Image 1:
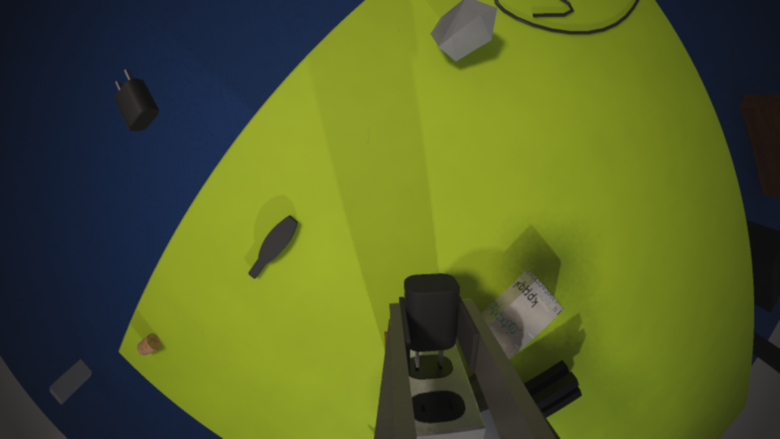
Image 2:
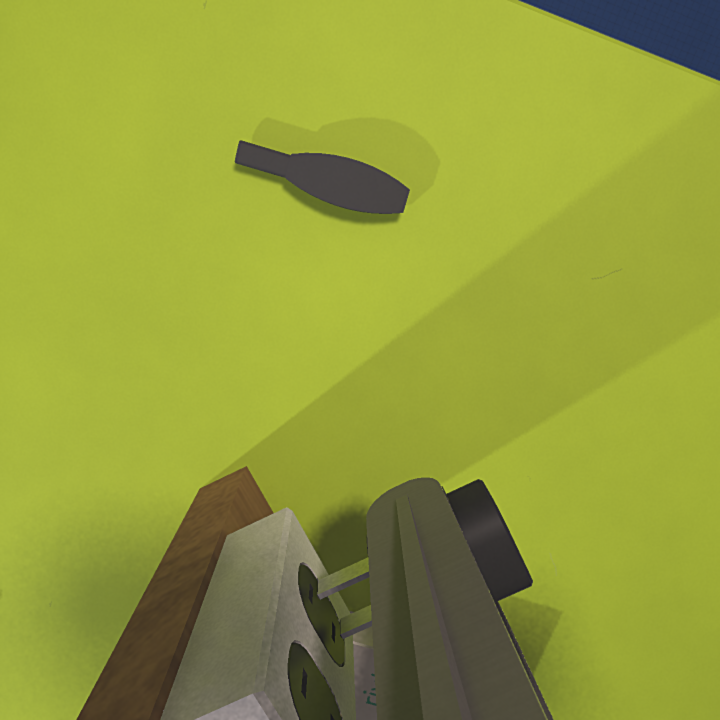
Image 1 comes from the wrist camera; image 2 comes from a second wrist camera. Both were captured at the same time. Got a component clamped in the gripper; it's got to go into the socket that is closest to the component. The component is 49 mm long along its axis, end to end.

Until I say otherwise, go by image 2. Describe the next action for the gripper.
It's lined up and straight, so push it straight in.

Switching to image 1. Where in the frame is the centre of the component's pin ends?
(428, 363)

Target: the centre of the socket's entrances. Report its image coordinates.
(428, 366)

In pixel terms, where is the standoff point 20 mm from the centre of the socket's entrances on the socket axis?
(429, 337)

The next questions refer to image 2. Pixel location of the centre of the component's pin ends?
(329, 609)

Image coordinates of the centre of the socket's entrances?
(322, 613)

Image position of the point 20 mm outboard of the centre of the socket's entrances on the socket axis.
(392, 581)

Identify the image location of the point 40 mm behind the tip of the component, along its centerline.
(472, 545)

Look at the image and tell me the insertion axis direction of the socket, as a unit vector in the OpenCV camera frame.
[-0.90, 0.44, 0.07]

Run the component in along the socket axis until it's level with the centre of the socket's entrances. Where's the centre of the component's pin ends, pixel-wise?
(322, 613)

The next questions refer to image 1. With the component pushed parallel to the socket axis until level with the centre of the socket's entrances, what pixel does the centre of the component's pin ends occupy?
(428, 366)
